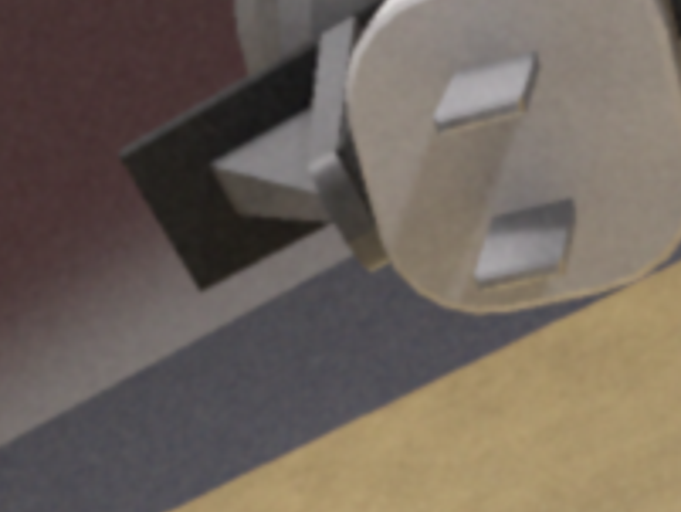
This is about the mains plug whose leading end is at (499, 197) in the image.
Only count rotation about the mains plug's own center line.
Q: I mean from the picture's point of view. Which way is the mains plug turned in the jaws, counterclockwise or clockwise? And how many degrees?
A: clockwise, 14 deg
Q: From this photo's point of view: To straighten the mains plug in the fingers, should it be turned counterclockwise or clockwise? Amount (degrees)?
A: counterclockwise, 14 deg
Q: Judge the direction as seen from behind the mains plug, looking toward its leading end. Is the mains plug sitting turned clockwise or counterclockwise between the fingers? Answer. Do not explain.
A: counterclockwise
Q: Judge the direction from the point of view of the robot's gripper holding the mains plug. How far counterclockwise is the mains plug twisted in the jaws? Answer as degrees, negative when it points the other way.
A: +14
